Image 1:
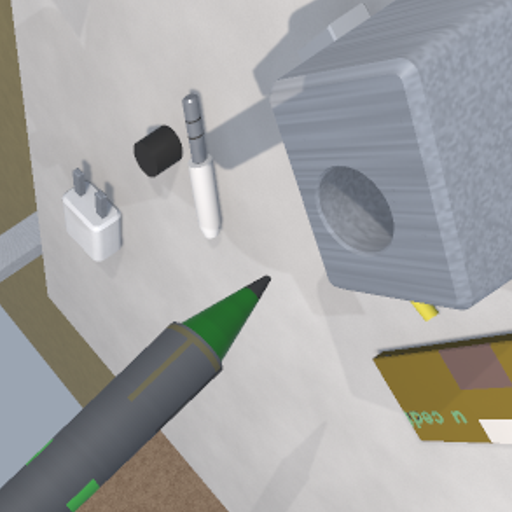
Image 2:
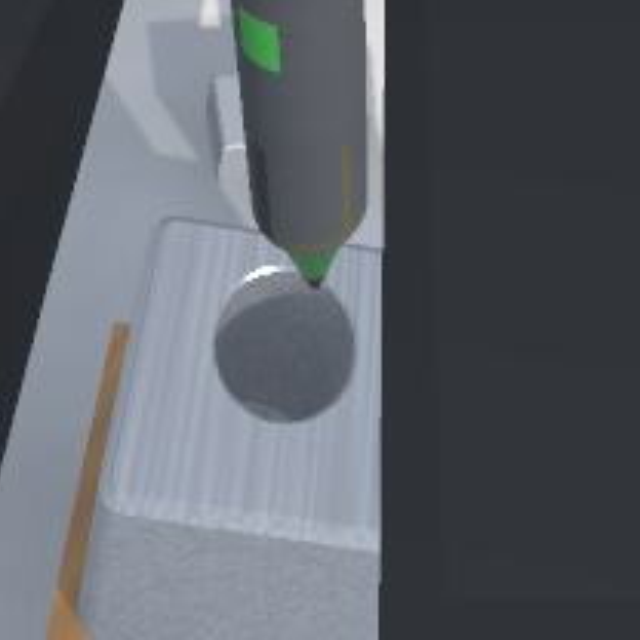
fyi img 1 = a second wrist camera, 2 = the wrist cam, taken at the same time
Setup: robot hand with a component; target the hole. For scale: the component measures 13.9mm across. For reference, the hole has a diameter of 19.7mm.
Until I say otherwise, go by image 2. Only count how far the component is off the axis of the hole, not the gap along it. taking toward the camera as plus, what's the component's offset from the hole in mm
+4 mm
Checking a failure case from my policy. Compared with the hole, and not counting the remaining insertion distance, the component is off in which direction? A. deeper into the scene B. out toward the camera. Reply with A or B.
B
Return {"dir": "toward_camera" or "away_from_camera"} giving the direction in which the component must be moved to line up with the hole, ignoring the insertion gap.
{"dir": "away_from_camera"}
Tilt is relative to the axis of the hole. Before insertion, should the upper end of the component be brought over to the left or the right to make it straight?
right
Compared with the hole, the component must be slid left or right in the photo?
Left
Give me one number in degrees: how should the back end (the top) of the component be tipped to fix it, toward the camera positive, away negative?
-3°
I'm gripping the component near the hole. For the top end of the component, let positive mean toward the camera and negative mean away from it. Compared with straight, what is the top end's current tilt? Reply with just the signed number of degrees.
3
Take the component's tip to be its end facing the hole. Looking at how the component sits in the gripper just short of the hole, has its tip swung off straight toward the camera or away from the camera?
Its tip has swung 3° away from the camera.
